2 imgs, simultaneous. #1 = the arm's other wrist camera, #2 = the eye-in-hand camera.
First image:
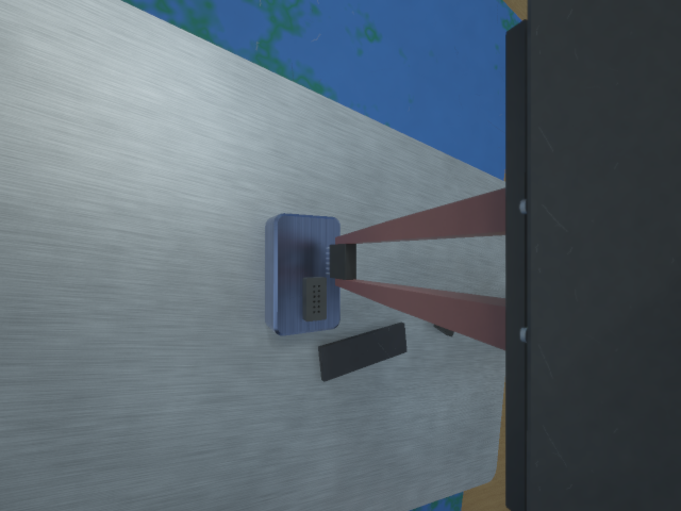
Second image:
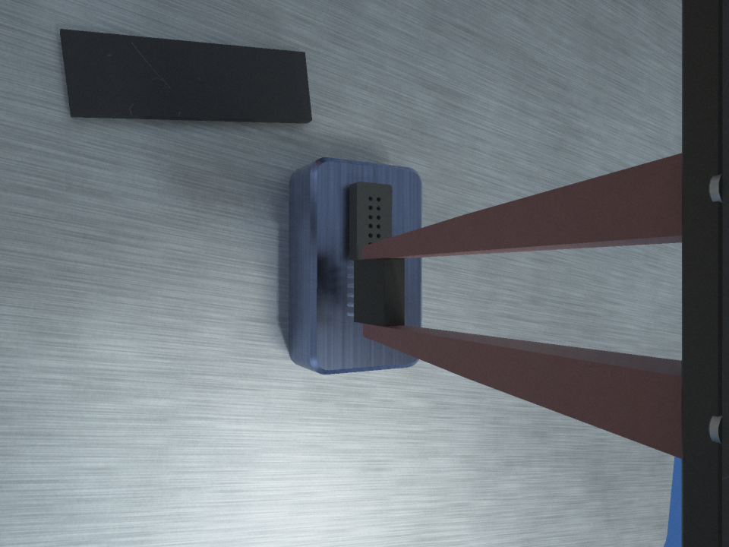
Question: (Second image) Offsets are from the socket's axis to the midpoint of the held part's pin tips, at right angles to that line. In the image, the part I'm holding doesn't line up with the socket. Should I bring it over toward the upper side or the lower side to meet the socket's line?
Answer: upper
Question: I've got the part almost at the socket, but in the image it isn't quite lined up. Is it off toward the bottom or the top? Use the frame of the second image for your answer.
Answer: bottom
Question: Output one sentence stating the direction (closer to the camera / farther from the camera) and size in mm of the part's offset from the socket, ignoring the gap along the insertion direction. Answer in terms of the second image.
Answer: The part is 12 mm closer to the camera.
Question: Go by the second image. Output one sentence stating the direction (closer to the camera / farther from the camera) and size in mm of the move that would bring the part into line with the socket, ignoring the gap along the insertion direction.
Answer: Move it 12 mm farther from the camera.
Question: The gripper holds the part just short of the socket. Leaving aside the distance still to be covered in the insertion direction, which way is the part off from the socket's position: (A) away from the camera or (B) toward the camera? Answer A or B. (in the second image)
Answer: B
